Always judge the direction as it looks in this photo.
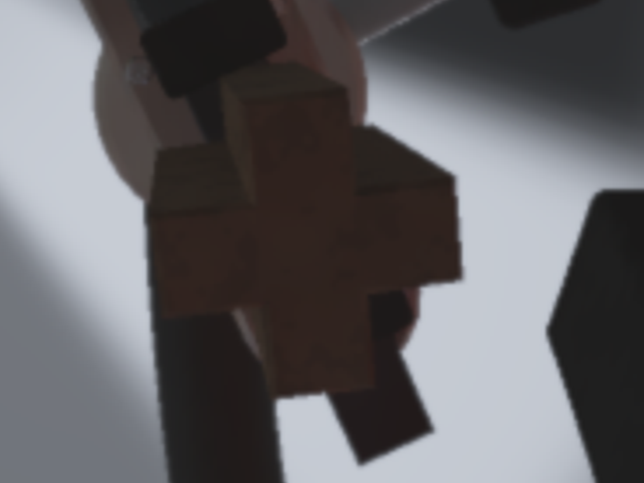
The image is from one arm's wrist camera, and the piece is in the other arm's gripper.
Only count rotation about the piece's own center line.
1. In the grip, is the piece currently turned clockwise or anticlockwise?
Clockwise
